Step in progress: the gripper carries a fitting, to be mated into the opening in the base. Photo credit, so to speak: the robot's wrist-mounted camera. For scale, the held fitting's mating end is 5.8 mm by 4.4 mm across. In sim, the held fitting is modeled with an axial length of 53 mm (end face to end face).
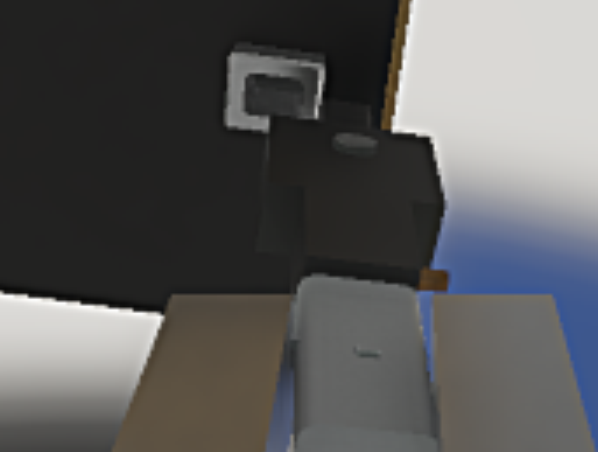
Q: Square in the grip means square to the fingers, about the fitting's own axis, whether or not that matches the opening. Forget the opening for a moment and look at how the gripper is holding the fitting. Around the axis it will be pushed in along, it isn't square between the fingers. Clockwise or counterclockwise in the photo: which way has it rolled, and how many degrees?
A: clockwise, 11 degrees

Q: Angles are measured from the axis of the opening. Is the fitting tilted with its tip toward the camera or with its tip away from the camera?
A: It's tilted 4° with its tip toward the camera.

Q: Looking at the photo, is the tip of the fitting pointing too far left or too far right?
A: It's pointing too far left.

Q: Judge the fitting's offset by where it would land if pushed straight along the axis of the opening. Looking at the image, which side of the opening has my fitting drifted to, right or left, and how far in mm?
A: Right, 8 mm
